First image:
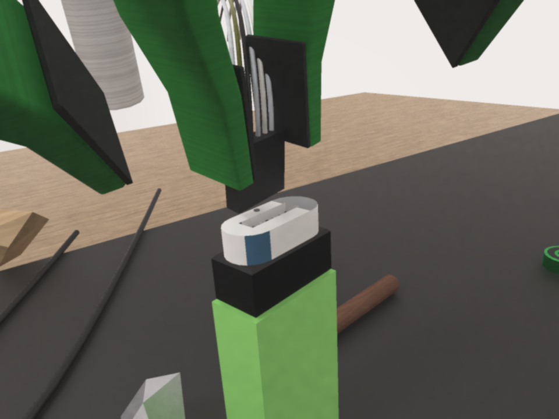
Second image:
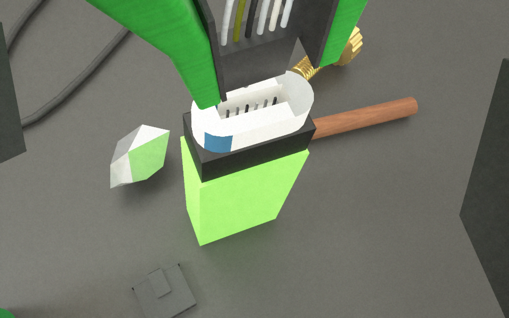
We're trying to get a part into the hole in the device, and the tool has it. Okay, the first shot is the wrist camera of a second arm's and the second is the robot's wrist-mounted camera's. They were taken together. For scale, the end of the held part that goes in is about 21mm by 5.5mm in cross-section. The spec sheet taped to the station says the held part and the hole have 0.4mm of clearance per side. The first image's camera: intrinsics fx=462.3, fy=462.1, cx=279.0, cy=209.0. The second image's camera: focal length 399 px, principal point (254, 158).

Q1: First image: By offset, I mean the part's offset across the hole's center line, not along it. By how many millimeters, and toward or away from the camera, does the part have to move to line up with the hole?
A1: 4.1 mm toward the camera.

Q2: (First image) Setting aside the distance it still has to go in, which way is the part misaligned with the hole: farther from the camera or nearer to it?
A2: Farther

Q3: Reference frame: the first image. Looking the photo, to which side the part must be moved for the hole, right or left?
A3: Right

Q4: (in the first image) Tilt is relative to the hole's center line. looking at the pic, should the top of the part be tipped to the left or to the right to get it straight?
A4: left

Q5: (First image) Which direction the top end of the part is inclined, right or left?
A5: It is inclined to the right.

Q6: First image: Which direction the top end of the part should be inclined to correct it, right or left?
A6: It should be inclined to the left.

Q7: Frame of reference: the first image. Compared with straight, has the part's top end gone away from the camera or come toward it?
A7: Toward
